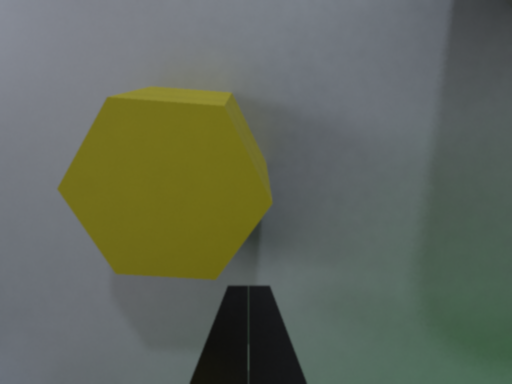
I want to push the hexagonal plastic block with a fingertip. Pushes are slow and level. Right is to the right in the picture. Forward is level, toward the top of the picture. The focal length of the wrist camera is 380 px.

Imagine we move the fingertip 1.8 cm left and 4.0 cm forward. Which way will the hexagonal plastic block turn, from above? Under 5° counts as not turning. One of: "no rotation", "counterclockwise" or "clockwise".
no rotation
